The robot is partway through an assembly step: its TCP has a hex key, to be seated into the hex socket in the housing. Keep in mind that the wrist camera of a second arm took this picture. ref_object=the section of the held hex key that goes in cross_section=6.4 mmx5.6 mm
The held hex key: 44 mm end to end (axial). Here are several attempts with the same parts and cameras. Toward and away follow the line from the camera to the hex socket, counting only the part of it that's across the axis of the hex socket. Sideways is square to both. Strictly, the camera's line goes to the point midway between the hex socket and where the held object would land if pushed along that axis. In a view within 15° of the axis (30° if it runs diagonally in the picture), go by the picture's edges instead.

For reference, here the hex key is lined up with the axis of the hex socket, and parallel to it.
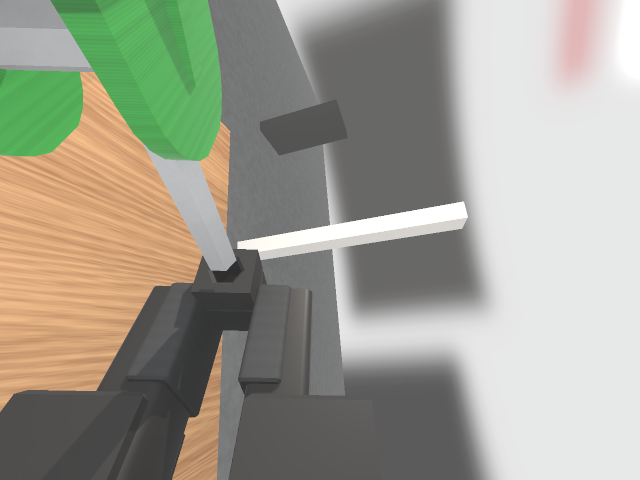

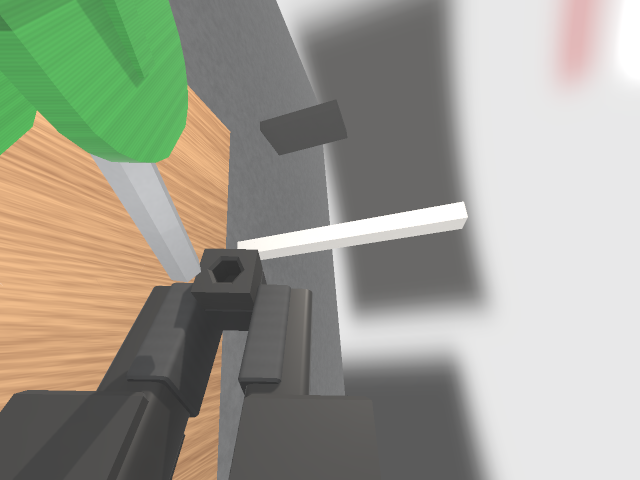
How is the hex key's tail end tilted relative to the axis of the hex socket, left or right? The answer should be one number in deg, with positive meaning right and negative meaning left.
3
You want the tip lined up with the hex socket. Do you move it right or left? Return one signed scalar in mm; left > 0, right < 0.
-7.0
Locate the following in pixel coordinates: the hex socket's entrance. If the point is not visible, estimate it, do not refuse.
x=226, y=269
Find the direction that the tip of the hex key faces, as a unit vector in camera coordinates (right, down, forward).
[-0.08, 0.62, 0.78]
